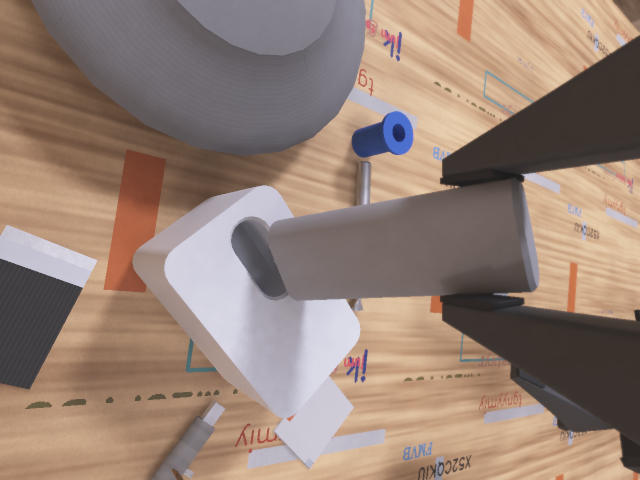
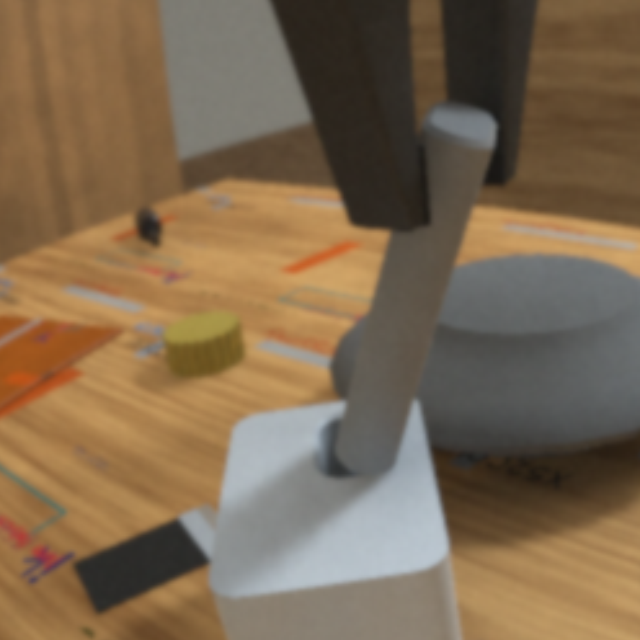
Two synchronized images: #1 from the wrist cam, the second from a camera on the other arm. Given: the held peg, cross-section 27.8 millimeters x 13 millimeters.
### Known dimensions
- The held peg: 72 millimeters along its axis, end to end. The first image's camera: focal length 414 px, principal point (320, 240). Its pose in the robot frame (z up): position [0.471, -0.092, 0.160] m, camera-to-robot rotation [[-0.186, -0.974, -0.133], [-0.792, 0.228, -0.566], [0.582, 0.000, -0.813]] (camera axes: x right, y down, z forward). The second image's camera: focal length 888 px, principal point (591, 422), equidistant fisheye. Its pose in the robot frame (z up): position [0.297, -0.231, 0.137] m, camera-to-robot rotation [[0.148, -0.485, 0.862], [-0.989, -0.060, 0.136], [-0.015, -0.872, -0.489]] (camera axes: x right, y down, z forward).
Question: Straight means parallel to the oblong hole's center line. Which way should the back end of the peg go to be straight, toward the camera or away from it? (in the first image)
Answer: Toward the camera, by 19°.
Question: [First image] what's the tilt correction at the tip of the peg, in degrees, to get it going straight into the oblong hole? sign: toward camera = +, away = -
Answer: -19°
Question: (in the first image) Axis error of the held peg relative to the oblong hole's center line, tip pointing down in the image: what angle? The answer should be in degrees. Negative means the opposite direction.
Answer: 8
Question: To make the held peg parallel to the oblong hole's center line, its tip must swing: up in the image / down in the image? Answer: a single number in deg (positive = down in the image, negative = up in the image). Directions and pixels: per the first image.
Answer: -8
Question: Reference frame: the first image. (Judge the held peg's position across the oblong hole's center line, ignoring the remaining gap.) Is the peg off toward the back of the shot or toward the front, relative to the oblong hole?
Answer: Toward the back
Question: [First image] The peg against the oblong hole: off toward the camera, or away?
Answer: away
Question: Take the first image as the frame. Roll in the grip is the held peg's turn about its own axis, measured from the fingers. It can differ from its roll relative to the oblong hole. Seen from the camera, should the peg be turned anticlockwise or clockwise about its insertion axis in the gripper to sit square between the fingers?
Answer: Clockwise
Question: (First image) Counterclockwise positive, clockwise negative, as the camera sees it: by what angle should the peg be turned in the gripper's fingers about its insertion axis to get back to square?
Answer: -25°
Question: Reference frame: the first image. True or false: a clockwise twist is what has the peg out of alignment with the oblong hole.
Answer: True
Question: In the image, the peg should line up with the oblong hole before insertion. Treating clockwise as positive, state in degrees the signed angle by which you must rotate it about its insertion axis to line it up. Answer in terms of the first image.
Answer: -10°
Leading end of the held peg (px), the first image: (286, 261)
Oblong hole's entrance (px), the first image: (264, 259)
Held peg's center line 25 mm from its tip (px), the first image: (353, 254)
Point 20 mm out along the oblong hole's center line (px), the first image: (298, 261)
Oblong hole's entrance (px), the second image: (347, 441)
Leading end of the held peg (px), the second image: (369, 439)
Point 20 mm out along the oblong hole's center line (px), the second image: (334, 359)
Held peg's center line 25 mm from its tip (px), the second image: (396, 339)
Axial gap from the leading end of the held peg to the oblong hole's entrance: 2 mm
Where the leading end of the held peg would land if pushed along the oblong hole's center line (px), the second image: (370, 449)
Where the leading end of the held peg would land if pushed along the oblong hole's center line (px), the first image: (283, 260)
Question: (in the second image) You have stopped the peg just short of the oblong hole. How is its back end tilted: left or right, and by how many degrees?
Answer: Right, 19°
